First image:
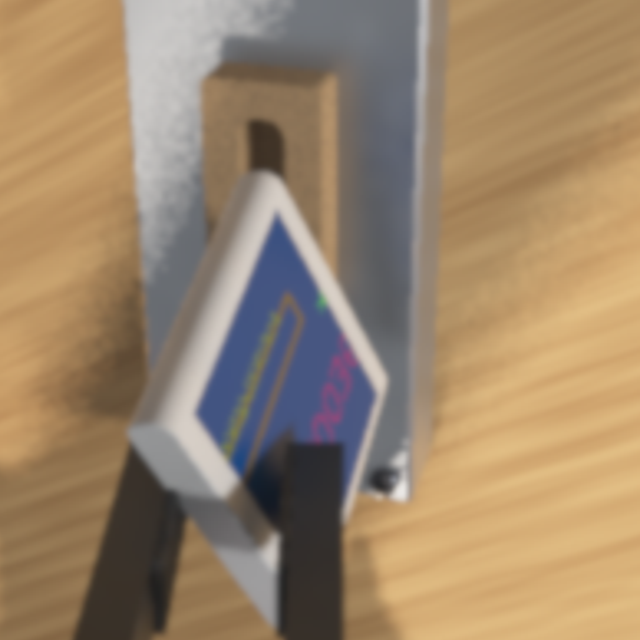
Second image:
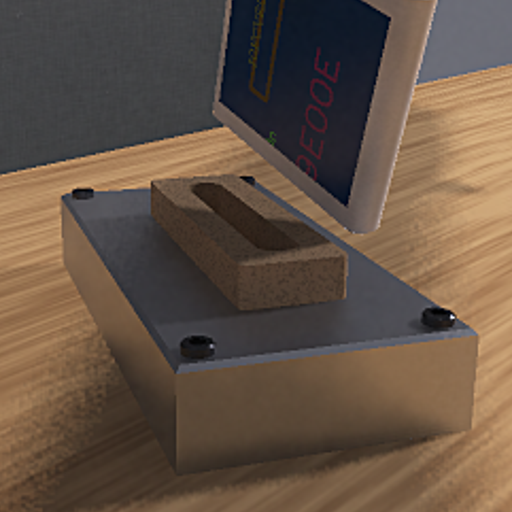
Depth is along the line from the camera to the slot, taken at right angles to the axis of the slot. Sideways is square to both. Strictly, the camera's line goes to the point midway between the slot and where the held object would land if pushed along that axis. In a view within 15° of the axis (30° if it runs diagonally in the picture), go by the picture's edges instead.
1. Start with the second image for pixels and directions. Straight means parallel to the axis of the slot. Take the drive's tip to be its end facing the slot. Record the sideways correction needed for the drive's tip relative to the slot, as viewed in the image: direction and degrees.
Right, 7°
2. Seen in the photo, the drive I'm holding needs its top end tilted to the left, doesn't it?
Yes
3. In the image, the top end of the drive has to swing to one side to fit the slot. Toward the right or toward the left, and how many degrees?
Toward the left, 7°
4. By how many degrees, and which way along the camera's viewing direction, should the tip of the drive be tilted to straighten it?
19° toward the camera
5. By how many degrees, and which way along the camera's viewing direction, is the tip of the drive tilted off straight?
19° away from the camera
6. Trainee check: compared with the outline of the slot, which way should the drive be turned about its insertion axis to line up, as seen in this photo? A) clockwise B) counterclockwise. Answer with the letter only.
A
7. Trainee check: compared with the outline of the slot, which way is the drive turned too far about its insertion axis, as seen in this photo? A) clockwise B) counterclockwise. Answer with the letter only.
B
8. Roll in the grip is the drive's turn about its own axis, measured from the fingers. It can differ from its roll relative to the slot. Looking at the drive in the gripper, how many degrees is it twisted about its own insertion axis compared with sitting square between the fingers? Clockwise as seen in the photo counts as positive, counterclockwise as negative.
-23°
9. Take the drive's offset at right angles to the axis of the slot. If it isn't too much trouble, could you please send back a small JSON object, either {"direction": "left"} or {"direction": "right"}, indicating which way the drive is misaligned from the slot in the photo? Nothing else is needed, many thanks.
{"direction": "right"}
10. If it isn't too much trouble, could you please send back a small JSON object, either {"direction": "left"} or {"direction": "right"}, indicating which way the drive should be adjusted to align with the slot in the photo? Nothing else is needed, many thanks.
{"direction": "left"}
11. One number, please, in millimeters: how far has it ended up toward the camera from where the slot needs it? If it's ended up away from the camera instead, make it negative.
-6.3 mm
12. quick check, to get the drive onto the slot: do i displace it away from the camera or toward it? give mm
toward the camera, 6.3 mm
